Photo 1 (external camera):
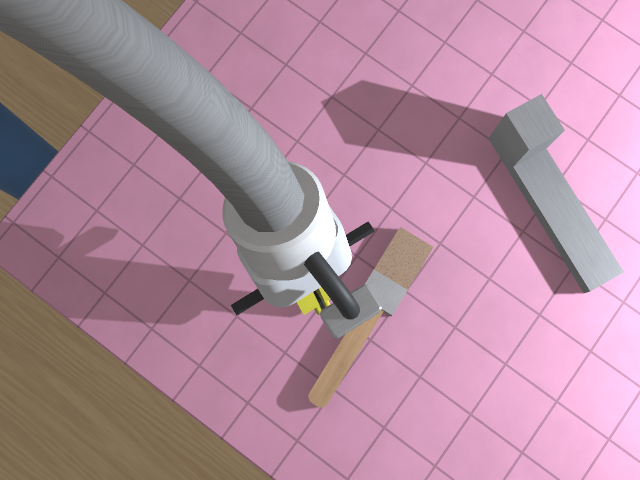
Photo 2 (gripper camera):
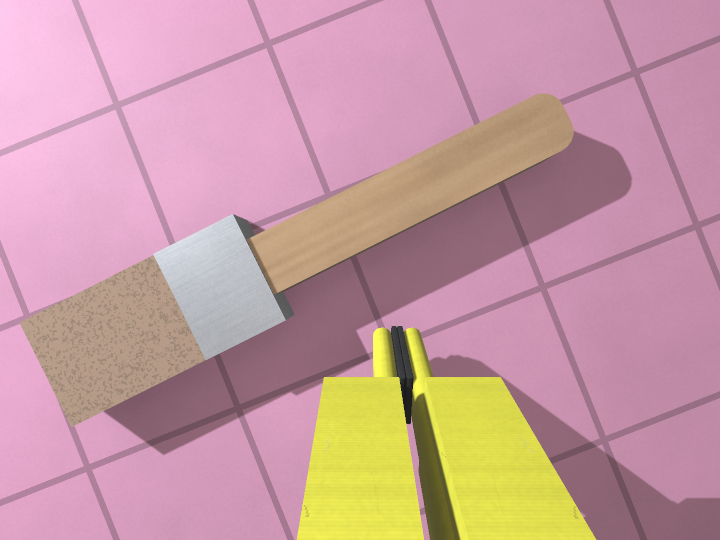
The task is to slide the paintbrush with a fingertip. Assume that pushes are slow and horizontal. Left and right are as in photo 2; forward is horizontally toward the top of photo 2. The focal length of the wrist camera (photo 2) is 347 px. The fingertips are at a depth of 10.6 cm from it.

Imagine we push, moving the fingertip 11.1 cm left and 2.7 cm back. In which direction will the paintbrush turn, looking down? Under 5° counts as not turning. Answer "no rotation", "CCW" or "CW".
no rotation

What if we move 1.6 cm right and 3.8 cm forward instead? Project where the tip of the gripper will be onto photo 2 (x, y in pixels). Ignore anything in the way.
(448, 220)
